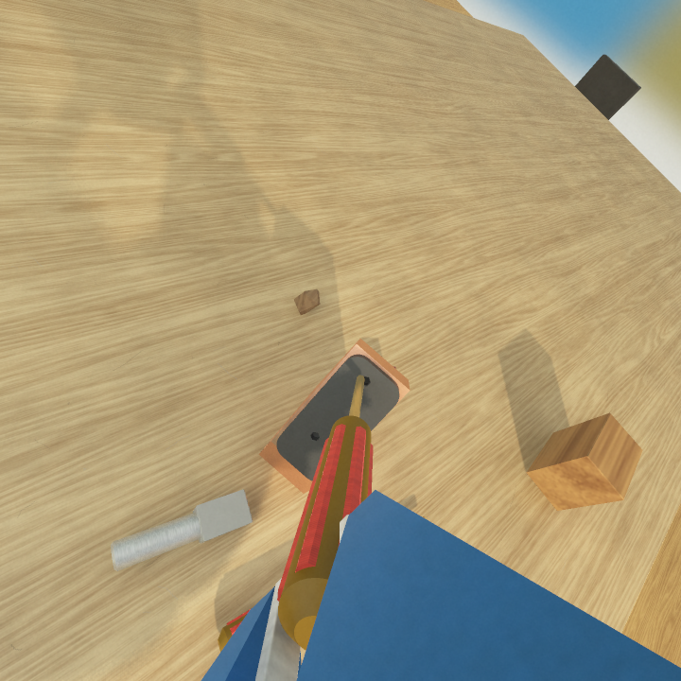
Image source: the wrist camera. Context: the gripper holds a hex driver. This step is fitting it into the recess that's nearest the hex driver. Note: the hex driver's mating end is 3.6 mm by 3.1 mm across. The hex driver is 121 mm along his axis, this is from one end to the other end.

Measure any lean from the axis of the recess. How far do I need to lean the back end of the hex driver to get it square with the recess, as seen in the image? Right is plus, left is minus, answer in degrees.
-2.3°
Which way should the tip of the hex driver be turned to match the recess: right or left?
Right
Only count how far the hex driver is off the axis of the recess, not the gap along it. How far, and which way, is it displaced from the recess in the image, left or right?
1.8 mm left
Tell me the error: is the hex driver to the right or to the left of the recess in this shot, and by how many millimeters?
To the left, 1.8 millimeters
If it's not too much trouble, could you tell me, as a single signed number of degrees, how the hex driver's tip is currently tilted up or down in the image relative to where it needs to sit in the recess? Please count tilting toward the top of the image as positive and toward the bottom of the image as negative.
+2.2°
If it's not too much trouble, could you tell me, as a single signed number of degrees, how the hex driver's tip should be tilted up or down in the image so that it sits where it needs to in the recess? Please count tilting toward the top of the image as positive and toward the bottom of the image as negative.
-2.2°
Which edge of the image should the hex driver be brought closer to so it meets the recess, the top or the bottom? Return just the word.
bottom
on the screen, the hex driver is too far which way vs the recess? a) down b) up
b
